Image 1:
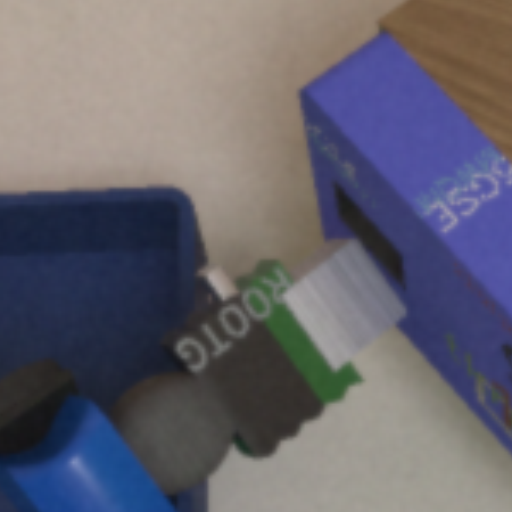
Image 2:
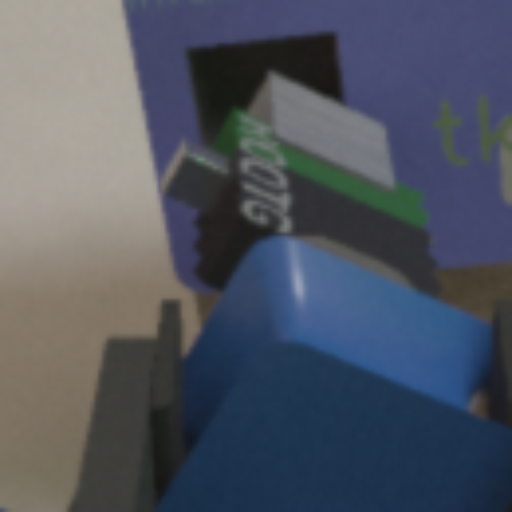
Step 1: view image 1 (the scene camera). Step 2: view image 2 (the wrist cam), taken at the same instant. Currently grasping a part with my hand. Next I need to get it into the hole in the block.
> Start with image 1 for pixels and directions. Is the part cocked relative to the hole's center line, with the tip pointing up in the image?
yes
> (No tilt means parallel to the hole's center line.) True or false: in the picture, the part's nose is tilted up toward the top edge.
True
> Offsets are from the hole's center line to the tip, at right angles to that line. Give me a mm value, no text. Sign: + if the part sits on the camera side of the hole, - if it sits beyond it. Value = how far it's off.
-2.5
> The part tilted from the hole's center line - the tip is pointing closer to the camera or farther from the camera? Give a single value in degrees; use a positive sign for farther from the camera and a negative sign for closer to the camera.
1.0
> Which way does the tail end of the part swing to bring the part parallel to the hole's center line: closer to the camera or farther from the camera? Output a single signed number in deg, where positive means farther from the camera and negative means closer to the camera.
1.0
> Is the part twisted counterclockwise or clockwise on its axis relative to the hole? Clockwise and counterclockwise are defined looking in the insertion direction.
clockwise
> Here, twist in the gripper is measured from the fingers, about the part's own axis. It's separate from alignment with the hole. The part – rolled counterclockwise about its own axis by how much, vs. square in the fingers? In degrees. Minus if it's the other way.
-28.4
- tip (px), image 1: (371, 274)
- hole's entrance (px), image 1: (369, 235)
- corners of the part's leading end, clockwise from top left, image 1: (336, 238), (356, 239), (407, 310), (385, 308)
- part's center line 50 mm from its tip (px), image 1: (112, 477)
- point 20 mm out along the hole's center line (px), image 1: (264, 311)
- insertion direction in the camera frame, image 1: [0.77, -0.58, 0.27]
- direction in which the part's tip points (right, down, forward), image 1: [0.74, -0.61, 0.29]
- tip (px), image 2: (304, 134)
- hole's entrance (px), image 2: (268, 92)
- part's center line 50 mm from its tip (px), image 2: (331, 404)
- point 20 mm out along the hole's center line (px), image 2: (267, 184)
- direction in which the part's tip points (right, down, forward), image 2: [-0.05, -0.56, 0.82]
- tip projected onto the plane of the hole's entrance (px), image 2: (304, 122)
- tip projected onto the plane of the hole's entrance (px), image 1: (385, 263)
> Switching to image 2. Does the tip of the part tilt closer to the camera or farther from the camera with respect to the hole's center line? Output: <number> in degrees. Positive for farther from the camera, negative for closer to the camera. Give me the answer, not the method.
0.5
